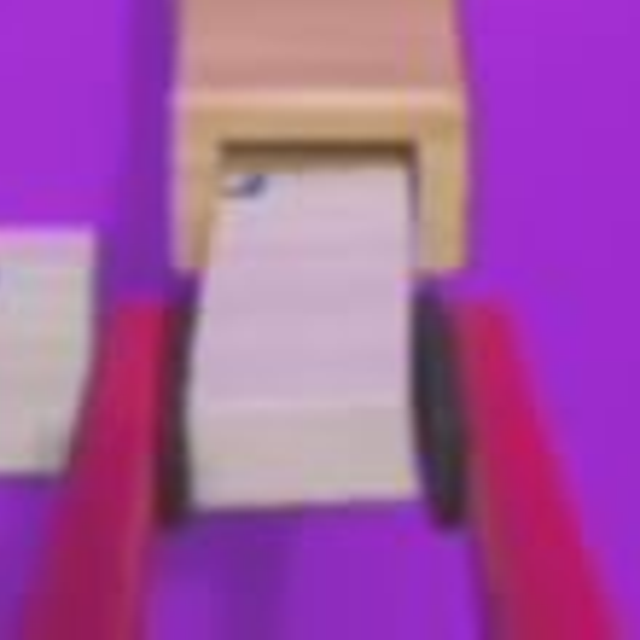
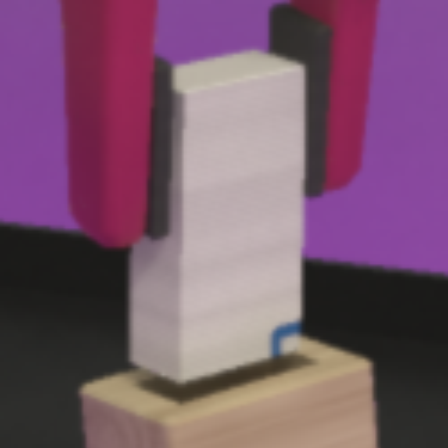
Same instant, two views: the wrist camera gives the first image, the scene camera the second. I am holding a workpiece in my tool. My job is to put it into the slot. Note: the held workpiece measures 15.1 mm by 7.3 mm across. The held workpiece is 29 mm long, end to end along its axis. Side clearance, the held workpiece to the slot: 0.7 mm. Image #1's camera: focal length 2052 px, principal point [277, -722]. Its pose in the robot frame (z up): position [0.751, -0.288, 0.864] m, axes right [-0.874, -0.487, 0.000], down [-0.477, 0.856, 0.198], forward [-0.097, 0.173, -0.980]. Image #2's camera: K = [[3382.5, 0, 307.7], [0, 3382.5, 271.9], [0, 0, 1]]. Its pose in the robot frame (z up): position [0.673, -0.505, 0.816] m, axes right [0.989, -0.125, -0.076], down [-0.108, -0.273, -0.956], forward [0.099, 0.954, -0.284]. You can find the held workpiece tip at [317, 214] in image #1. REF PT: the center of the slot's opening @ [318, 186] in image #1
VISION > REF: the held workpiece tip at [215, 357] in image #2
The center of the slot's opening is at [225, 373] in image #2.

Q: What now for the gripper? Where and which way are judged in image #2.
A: Swing the workpiece's rear end 6° to the left and 2° away from the viewer, pivoting on its tip. Turn it 6° clockwise, as seen from its rear end. Move the workpiece 0.0008 m to the right and 0.0014 m toward the viewer. Then guide it straight in.

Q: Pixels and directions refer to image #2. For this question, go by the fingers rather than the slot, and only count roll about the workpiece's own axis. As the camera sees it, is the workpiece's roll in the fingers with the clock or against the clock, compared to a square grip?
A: against the clock

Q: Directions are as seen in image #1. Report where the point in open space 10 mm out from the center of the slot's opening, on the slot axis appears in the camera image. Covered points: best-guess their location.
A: [320, 268]

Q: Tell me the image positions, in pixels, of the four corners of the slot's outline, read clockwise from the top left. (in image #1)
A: [217, 138], [419, 138], [418, 233], [217, 233]

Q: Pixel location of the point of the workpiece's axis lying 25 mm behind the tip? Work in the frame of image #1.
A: [302, 417]

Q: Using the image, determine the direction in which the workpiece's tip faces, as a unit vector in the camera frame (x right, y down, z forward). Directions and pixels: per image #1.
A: [0.06, -0.11, 0.99]

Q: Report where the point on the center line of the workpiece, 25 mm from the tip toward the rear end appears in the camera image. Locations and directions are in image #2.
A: [220, 106]

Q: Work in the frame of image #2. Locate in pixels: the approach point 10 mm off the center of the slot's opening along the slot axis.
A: [217, 273]

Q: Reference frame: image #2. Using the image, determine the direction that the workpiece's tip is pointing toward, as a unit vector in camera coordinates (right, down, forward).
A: [-0.03, 0.95, 0.32]

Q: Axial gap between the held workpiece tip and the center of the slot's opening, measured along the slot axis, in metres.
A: 0.0012 m

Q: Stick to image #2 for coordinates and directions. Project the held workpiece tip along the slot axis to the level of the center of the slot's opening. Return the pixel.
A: [216, 369]

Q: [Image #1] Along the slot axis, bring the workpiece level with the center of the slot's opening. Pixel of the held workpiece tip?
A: [317, 204]
